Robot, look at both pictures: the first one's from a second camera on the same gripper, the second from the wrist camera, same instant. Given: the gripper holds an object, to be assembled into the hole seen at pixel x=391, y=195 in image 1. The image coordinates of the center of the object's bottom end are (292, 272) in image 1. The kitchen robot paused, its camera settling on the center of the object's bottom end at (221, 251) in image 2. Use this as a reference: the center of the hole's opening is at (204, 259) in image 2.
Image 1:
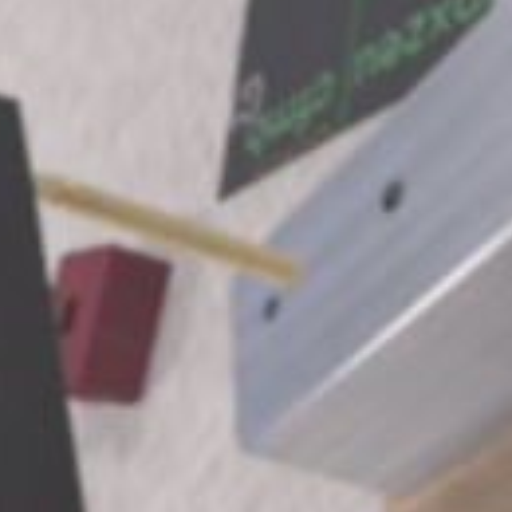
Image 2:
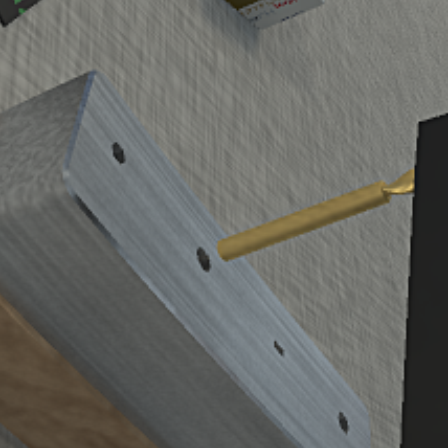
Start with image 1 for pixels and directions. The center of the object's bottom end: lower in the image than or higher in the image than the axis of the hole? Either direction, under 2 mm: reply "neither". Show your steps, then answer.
Leading end at (292, 272), hole at (391, 195)
Gap along the axis ≈ 8.6 mm
Pushed straight in, it lands at (359, 295)
Its miss has a component of 104.6 px toward the bottom of the picture
Scale that way ≈ 9.09 px/mm
Offset = 104.6 / 9.09 = 11.5 mm
Final answer: lower
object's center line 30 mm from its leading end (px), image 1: (42, 186)
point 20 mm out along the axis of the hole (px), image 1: (234, 138)
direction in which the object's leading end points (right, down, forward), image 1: [0.90, 0.32, 0.29]
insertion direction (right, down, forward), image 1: [0.90, 0.32, 0.29]
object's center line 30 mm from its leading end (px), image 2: (402, 185)
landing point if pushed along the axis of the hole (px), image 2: (174, 268)
